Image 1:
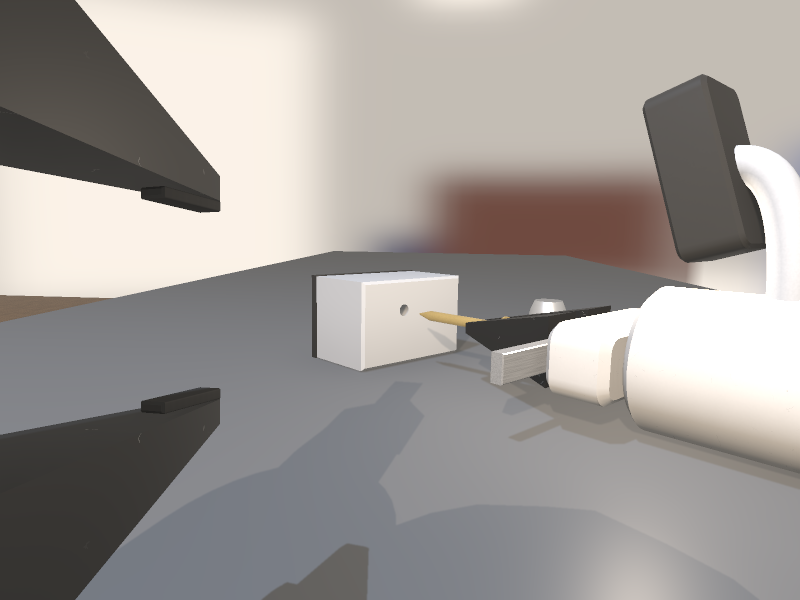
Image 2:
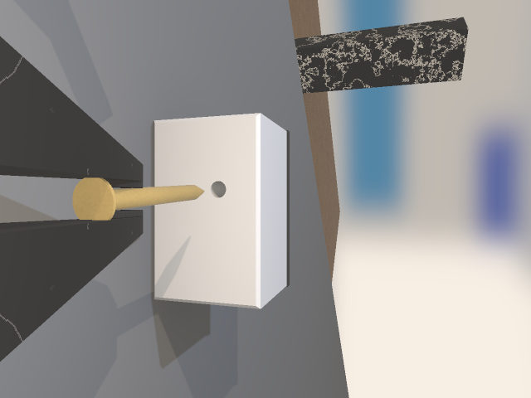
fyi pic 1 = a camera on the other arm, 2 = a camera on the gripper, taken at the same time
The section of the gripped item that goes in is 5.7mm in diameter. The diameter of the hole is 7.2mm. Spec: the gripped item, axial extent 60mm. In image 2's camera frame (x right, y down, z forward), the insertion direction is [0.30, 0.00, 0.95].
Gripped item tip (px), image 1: [419, 313]
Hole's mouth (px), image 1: [404, 310]
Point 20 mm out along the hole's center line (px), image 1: [427, 314]
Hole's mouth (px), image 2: [218, 189]
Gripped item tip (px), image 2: [203, 191]
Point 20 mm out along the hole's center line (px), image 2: [196, 188]
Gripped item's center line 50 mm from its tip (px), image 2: [118, 199]
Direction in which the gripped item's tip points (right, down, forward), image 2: [0.31, -0.06, 0.95]
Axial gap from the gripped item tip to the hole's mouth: 12 mm
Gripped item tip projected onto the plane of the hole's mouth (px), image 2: [216, 191]
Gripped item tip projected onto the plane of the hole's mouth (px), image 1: [405, 311]
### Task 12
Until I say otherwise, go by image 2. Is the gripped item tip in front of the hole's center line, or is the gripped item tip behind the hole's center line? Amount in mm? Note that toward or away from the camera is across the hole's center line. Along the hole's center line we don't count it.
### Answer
Behind, 1 mm
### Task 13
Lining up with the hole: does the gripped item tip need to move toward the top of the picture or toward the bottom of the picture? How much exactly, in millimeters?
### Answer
Up, 1 mm
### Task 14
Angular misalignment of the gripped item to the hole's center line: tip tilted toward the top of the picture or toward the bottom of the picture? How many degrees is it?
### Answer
Up, 4°
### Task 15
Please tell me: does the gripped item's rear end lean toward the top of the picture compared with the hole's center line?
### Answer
No
